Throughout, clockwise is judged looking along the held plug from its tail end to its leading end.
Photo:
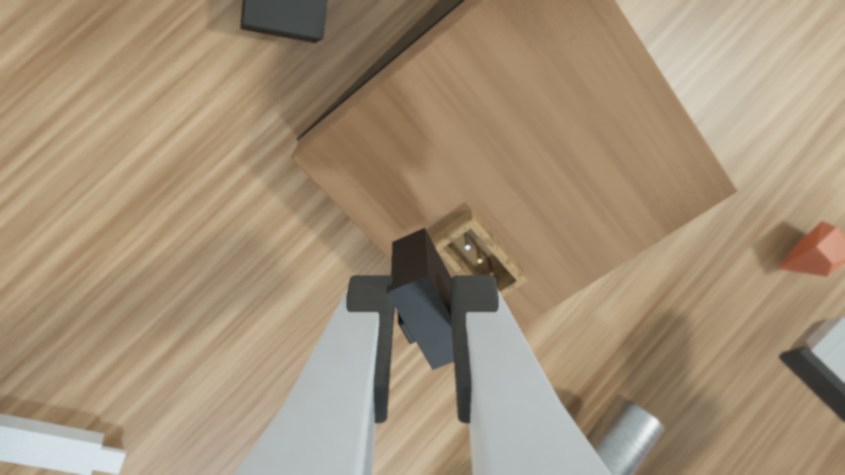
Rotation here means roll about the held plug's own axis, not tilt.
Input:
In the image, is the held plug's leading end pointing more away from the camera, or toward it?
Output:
Away
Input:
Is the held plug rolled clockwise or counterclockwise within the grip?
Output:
Counterclockwise
